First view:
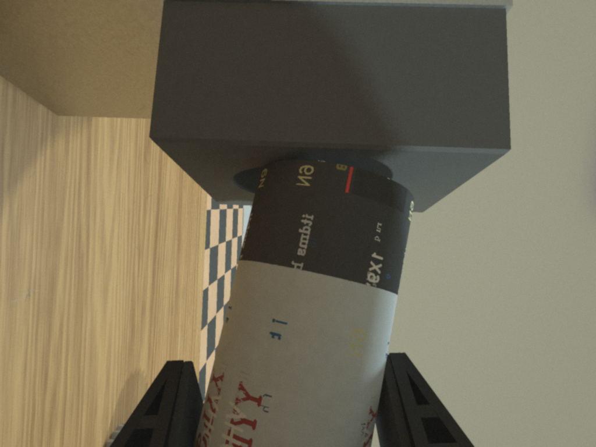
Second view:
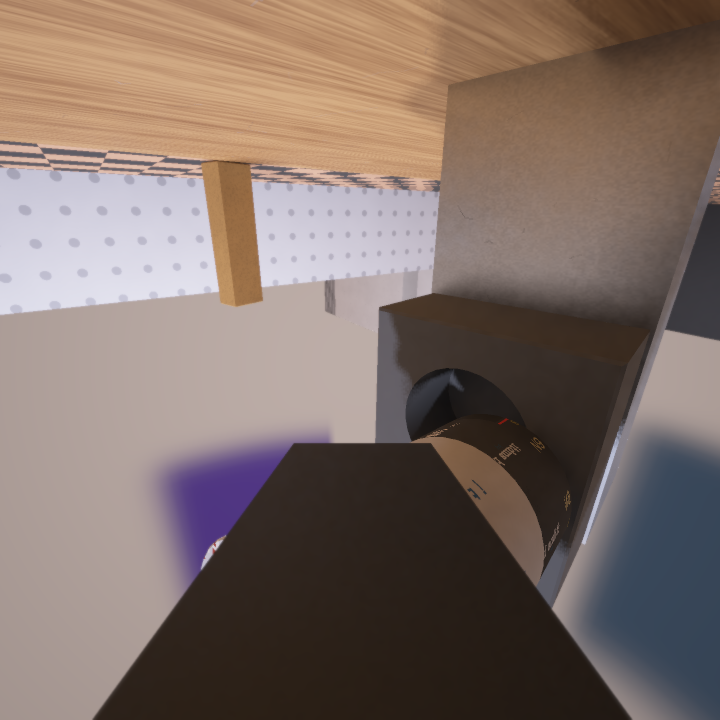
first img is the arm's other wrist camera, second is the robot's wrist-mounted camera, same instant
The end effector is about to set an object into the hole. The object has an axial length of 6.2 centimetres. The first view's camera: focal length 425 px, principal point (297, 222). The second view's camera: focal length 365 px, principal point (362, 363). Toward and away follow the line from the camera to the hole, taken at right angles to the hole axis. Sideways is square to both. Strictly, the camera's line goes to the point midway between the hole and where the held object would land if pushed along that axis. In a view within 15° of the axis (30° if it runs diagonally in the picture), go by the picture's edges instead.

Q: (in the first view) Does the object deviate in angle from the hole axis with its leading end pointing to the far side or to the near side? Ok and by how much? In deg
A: 1° to the far side
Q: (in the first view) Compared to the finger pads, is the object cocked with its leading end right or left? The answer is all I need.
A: right
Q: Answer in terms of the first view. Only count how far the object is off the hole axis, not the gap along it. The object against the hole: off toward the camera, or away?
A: toward the camera
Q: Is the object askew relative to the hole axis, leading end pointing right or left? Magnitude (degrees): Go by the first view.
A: 10° right
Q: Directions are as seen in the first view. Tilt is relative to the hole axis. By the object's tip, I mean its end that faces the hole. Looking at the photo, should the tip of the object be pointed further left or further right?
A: It should be pointed further left.
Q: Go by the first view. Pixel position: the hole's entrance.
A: (302, 185)
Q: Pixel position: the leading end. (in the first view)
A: (336, 187)
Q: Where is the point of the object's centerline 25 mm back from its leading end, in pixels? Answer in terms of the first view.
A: (311, 303)
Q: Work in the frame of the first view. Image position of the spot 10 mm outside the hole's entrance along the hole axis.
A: (300, 226)
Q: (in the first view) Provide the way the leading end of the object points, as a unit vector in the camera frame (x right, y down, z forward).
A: [0.21, -0.96, 0.17]
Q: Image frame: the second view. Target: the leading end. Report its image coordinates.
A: (491, 483)
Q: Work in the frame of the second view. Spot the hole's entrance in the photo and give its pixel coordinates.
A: (460, 433)
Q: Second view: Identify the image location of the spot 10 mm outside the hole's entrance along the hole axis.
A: (438, 450)
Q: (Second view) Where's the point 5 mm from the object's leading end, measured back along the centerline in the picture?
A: (482, 491)
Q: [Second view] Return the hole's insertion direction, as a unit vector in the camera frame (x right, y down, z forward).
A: [0.68, -0.27, 0.68]
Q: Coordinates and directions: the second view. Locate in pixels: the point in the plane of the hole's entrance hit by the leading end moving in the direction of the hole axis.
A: (496, 477)
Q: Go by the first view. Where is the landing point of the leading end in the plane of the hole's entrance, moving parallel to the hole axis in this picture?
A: (336, 174)
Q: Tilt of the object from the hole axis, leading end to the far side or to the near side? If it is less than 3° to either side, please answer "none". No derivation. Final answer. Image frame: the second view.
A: far side
